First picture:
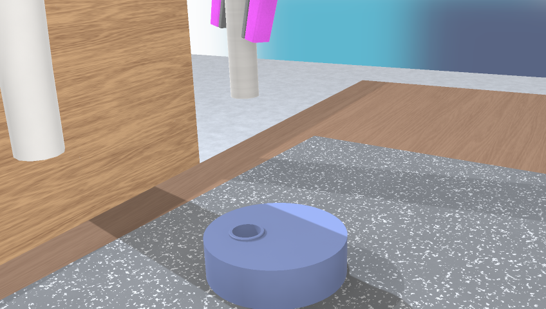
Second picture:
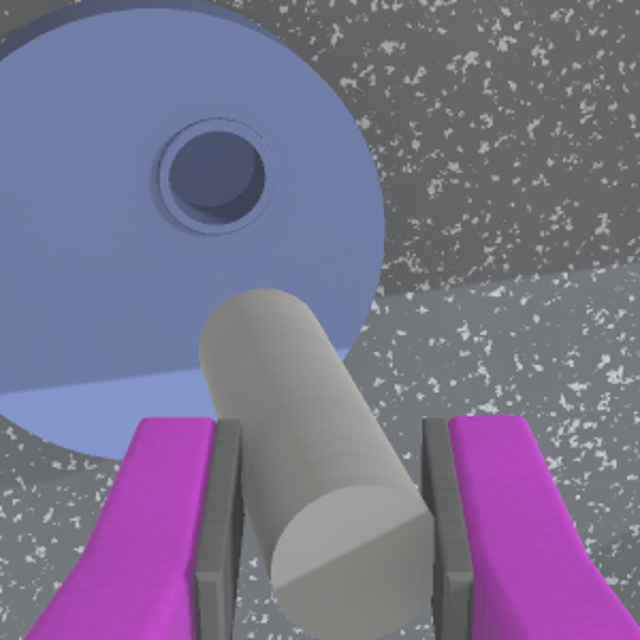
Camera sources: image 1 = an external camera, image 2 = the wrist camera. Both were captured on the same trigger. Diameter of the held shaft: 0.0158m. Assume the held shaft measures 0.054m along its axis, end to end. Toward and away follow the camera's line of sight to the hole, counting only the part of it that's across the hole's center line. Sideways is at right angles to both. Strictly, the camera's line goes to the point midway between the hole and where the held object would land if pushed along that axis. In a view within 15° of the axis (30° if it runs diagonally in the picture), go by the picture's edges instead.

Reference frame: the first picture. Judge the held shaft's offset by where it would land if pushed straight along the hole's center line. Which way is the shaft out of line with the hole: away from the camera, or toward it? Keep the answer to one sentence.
It is out of line toward the camera.

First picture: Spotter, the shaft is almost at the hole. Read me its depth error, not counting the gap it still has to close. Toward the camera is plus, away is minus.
+3.8 mm

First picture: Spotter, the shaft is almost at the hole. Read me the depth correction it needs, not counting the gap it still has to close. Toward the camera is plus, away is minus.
-3.8 mm

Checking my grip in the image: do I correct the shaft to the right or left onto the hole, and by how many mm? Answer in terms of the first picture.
Left, 3.0 mm

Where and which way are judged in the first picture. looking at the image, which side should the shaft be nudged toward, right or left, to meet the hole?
left

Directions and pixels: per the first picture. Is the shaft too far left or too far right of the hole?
right
